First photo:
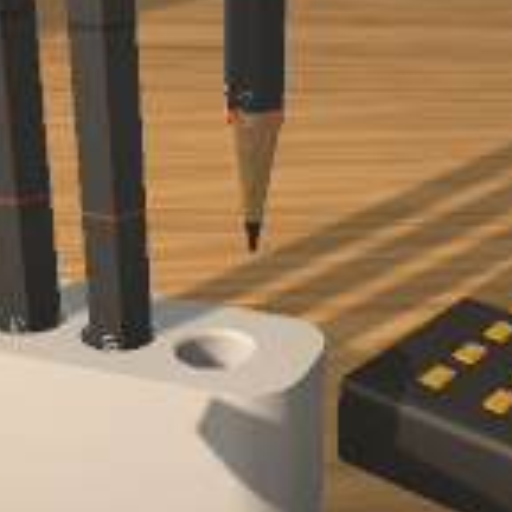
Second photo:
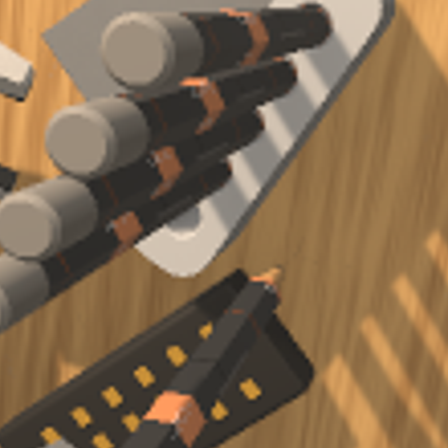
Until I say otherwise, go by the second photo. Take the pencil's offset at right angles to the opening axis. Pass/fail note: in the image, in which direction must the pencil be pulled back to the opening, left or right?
Left

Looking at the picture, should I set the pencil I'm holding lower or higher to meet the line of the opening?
higher
